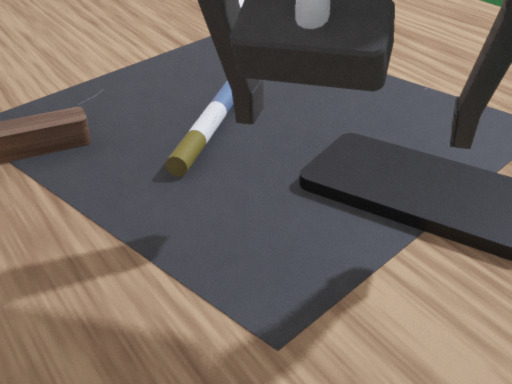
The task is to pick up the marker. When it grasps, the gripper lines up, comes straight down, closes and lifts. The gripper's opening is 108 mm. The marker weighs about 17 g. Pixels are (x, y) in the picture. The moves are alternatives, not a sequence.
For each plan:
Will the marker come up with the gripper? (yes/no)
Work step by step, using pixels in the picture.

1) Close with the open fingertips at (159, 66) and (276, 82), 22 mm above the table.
Way in: clear.
Between the pads: nothing. They close 6 mm short of it.
Answer: no

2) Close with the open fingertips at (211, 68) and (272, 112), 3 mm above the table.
Way in: clear.
The fingers overlap it by 13 mm from their tips.
They meet a corner or a slope.
That's too steep for friction to hold.
Answer: no

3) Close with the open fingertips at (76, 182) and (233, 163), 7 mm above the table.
Way in: clear.
The fingers overlap it by 10 mm from their tips.
They meet a corner or a slope.
That's too steep for friction to hold.
Answer: no
